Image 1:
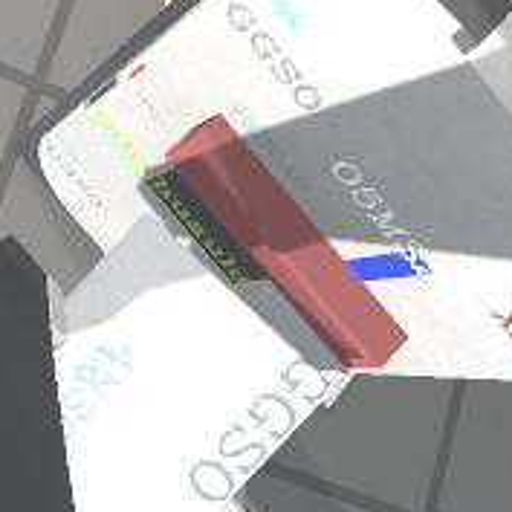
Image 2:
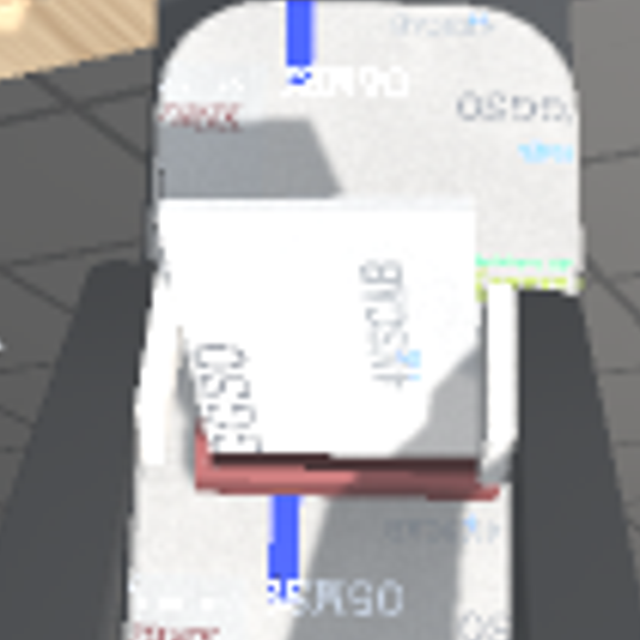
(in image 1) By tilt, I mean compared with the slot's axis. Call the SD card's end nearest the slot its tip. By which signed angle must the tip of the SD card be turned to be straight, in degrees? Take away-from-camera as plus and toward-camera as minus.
+19°
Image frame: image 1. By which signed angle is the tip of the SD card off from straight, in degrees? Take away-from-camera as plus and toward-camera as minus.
-19°
